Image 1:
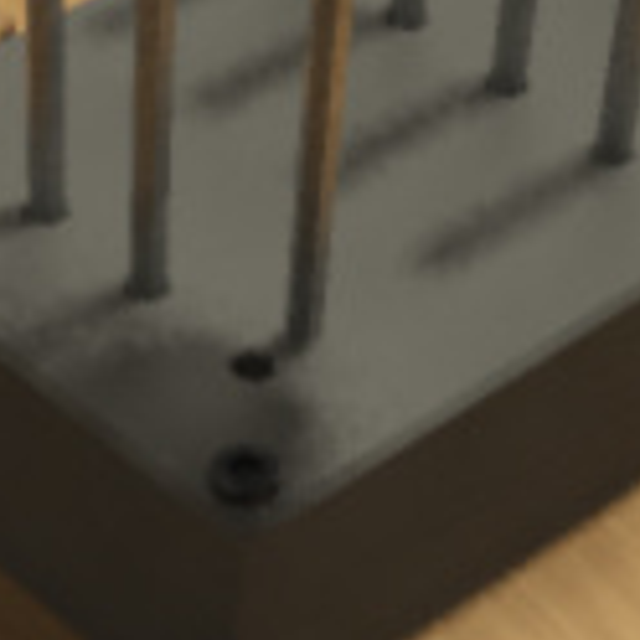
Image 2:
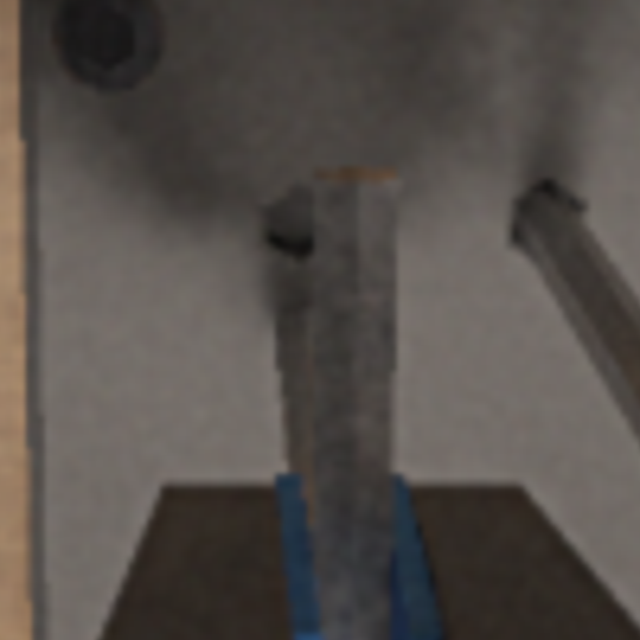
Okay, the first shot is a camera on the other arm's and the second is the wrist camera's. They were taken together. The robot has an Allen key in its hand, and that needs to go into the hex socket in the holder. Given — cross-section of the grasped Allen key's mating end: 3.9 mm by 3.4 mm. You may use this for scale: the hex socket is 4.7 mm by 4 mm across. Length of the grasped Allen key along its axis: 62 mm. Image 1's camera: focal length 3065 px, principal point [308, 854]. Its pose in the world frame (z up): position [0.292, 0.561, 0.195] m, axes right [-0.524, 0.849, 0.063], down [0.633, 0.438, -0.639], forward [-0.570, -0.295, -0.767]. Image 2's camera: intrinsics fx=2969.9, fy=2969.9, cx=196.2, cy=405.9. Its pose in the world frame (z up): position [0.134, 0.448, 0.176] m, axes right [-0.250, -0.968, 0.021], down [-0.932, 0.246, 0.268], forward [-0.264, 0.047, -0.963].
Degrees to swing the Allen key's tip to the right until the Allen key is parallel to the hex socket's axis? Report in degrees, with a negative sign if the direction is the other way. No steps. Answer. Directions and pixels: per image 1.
0.3
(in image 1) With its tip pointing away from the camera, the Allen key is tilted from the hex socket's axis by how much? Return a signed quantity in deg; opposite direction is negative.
1.4
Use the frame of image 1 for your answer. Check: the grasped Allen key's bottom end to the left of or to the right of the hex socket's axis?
Right
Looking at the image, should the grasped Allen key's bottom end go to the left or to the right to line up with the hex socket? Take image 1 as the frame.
Left
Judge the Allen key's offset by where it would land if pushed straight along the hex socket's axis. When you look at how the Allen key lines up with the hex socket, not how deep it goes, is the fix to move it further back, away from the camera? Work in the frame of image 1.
No
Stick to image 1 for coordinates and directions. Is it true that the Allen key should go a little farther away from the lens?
No
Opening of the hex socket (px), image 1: [252, 363]
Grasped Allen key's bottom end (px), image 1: [302, 331]
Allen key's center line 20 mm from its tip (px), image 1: [316, 170]
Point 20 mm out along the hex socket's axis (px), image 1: [263, 198]
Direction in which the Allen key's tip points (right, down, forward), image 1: [-0.07, 0.62, 0.78]
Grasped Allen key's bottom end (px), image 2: [301, 334]
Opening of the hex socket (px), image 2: [299, 226]
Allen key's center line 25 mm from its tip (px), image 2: [317, 440]
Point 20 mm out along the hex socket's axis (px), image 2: [319, 301]
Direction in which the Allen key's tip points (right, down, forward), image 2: [0.00, -0.25, 0.97]
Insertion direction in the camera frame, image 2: [-0.02, -0.27, 0.96]
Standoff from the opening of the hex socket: 0.2 mm
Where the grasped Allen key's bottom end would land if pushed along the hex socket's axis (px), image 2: [301, 333]
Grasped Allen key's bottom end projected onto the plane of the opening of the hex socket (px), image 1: [302, 333]
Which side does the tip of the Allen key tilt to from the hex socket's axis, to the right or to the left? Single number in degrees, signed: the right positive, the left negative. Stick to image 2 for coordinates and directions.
1.2
